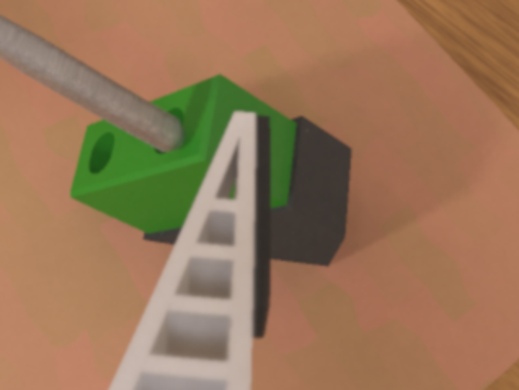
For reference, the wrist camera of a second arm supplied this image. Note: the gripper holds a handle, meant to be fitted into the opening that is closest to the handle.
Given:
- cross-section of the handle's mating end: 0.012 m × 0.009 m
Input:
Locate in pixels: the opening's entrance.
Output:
(168, 130)

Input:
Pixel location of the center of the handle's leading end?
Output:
(178, 140)

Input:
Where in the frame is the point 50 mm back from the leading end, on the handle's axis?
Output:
(53, 67)

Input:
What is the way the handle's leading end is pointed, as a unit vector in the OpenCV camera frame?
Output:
[0.70, 0.50, 0.51]

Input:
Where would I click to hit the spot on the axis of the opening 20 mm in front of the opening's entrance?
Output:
(122, 104)

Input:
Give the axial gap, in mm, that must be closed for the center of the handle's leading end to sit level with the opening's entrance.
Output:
1.4 mm

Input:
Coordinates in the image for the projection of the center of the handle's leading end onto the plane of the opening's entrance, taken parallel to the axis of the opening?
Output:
(181, 141)

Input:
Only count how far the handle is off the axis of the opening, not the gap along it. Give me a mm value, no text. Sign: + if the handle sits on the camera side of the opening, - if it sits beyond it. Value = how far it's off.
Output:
10.4

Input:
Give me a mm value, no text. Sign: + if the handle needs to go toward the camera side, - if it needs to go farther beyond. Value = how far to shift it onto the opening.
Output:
-10.4

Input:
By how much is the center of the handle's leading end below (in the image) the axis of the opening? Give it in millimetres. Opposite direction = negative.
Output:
1.0

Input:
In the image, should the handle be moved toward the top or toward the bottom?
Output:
Top

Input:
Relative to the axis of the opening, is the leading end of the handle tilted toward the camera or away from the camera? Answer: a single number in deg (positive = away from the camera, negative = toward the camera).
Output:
0
